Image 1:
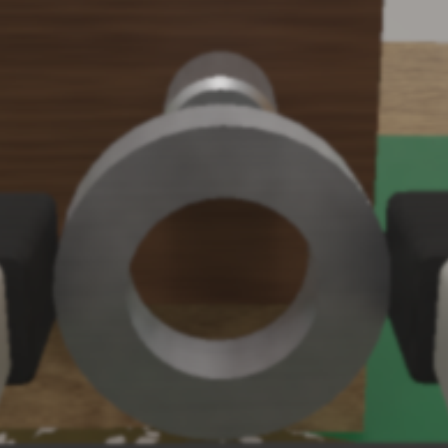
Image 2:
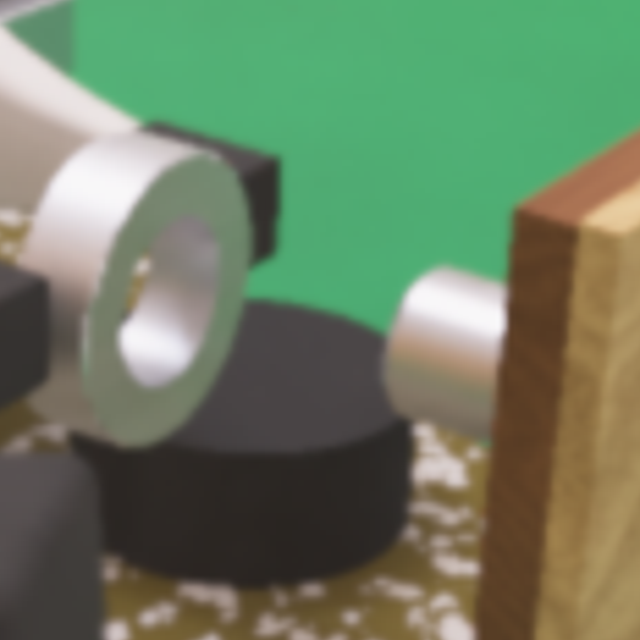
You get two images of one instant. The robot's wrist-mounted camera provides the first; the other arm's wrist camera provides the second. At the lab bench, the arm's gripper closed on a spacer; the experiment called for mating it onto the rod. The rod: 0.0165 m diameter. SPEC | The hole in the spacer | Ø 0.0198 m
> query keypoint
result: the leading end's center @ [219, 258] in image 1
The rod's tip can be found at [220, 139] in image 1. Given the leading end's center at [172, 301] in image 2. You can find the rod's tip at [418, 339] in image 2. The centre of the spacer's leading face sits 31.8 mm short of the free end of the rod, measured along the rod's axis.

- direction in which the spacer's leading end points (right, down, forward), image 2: [0.90, 0.30, -0.31]
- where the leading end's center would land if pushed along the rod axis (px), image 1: [219, 176]

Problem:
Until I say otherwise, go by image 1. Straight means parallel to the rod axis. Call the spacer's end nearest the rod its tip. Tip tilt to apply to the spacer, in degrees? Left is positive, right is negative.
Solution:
-3°

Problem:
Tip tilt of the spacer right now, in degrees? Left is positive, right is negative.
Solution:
+3°
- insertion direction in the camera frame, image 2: [0.88, 0.31, -0.35]
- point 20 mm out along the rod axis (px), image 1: [220, 182]
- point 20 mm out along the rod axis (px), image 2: [261, 288]
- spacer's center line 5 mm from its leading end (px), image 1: [221, 274]
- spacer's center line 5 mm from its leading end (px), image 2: [134, 289]

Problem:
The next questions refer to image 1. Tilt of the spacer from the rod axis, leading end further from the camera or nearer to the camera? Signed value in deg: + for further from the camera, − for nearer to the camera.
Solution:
0

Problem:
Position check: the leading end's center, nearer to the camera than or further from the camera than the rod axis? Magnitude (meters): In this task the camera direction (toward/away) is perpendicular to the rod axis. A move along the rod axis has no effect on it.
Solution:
further, 0.005 m

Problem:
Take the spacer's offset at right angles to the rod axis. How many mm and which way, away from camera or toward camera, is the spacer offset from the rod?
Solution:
5 mm away from the camera.
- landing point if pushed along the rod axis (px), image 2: [415, 381]
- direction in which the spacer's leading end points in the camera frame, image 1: [-0.05, -0.33, 0.94]

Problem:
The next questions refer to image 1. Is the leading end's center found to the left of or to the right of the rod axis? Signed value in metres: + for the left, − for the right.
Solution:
0.000

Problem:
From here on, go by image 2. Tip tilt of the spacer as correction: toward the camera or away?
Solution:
As correction, the tip should be tilted 3° toward the camera.

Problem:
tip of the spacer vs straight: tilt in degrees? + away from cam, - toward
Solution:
+3°
